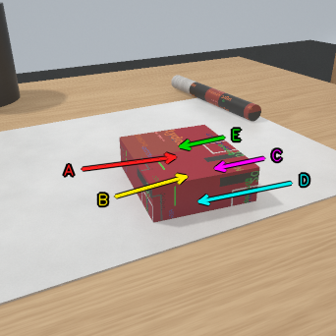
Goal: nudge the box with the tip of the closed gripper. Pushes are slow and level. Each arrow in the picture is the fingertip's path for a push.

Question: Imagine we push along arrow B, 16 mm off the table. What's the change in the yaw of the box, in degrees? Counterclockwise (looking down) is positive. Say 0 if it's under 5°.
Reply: 27
